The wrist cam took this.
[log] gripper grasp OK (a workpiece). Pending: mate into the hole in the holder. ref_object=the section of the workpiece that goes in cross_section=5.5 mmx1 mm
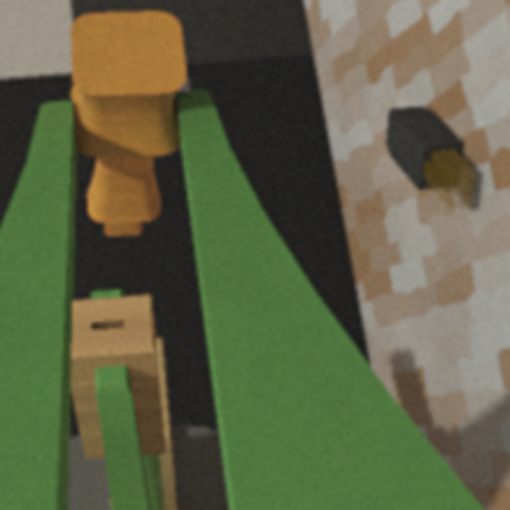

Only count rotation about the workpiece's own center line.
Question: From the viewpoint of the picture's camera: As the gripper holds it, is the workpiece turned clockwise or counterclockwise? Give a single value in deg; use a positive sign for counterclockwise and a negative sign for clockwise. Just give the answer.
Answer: 0

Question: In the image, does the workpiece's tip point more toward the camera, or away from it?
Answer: Away
